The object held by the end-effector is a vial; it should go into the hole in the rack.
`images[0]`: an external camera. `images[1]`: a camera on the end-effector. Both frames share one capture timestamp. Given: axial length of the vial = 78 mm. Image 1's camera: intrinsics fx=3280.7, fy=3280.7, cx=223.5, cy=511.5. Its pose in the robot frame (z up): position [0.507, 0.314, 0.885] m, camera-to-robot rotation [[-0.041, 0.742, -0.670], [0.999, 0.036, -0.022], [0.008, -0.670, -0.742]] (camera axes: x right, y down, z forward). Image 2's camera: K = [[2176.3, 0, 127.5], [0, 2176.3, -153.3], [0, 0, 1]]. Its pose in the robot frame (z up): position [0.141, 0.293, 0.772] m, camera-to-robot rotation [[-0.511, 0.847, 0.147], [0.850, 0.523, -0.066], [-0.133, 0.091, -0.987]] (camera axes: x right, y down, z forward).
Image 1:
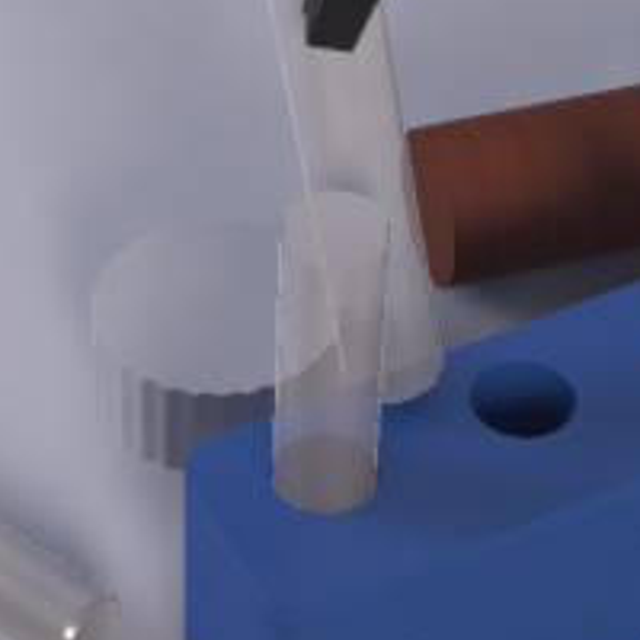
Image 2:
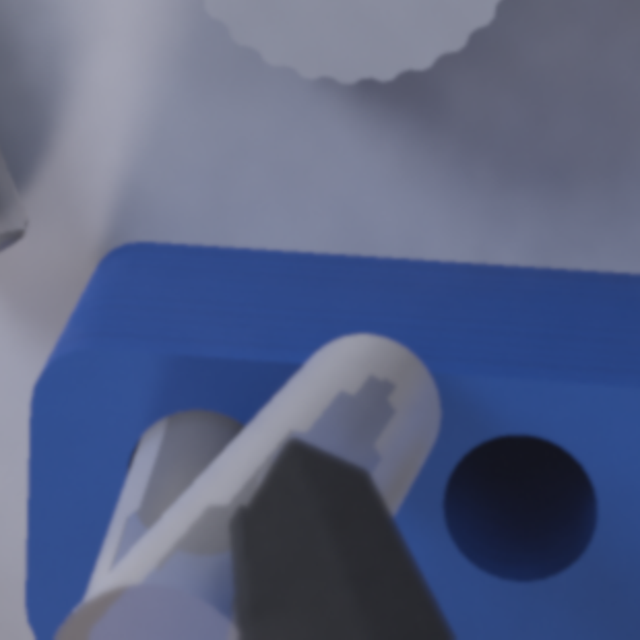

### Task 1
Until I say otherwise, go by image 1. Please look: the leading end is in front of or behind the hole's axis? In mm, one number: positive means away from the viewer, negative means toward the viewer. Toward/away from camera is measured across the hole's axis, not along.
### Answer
+0.3
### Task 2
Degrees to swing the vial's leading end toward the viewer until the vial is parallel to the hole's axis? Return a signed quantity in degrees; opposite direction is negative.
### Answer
-1
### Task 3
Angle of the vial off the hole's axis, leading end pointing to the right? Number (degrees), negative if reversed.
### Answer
+10
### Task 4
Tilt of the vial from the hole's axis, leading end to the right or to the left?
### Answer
Right
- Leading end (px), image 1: (393, 370)
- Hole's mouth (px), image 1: (522, 399)
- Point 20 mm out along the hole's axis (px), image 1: (534, 290)
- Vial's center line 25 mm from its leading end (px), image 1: (367, 228)
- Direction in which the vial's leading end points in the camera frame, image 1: [0.17, 0.69, 0.70]
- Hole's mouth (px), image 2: (520, 508)
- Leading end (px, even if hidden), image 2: (368, 406)
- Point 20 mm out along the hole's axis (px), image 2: (530, 601)
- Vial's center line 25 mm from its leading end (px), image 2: (320, 473)
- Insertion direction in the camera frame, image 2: [0.13, -0.09, 0.99]
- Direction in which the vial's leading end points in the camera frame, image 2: [0.26, 0.03, 0.96]
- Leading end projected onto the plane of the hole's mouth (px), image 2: (369, 395)
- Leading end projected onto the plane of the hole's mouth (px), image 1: (392, 386)
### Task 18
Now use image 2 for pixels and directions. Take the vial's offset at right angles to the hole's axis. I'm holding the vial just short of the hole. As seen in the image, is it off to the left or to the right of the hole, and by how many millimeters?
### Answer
To the left, 13.5 mm
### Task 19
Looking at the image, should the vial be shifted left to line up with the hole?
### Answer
No
